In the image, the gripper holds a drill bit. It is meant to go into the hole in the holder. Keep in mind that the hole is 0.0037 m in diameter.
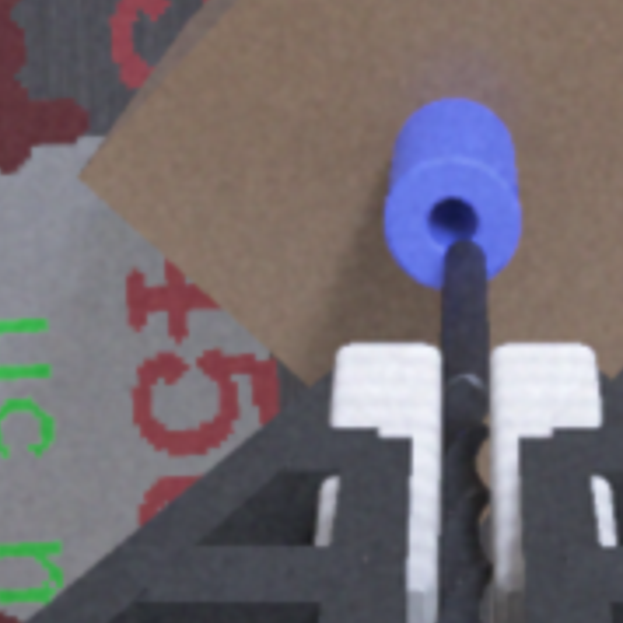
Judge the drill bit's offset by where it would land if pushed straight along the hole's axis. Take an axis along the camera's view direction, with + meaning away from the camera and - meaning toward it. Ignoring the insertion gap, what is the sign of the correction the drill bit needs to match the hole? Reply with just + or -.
-

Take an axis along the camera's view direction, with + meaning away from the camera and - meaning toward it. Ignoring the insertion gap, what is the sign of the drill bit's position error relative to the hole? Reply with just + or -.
+

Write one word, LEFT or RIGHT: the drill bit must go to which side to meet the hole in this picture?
LEFT

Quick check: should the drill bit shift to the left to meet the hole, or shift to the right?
It should shift to the left.

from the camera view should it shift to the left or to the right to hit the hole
to the left
